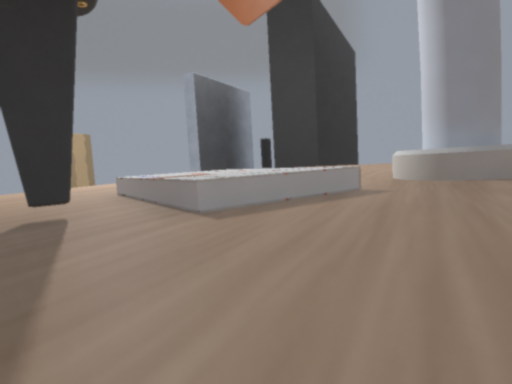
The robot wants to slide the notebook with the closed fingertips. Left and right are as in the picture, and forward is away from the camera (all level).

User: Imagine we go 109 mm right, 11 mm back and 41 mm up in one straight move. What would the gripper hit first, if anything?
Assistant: Nothing
